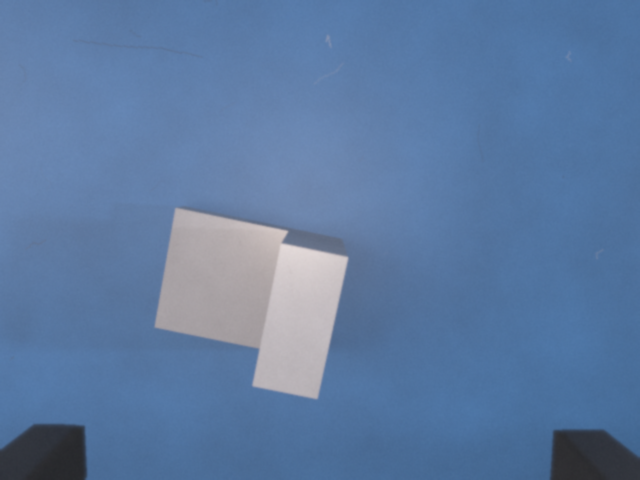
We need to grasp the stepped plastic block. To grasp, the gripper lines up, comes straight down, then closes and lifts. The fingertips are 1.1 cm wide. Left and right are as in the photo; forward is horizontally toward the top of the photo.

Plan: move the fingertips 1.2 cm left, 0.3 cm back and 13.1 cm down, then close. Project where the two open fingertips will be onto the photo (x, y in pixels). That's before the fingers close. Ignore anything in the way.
(187, 306) and (397, 308)

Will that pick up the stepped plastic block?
Yes

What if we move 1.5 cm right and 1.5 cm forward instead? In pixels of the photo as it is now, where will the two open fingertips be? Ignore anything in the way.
(157, 380) and (629, 385)

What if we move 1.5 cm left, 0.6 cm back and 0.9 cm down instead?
(38, 454) and (463, 458)

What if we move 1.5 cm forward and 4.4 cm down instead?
(152, 318) and (486, 321)

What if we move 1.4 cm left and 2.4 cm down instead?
(72, 400) and (452, 404)

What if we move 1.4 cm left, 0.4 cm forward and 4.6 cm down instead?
(106, 354) and (433, 357)

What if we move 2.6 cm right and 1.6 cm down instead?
(228, 416) and (634, 420)
